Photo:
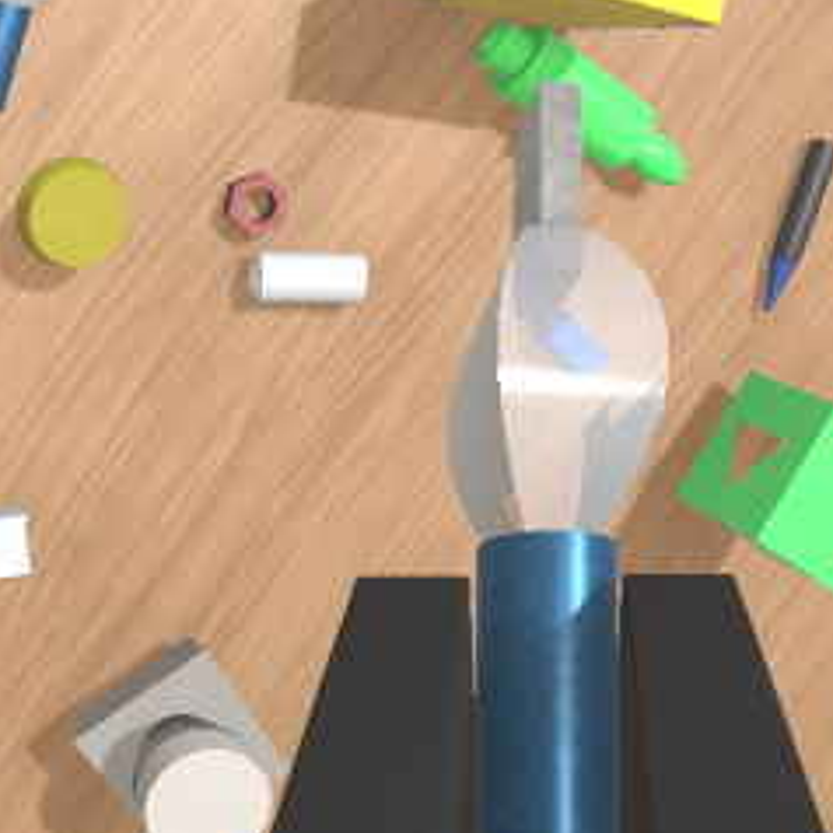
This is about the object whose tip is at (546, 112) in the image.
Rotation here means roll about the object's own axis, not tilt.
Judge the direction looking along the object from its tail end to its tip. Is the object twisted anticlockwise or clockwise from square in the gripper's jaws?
Clockwise
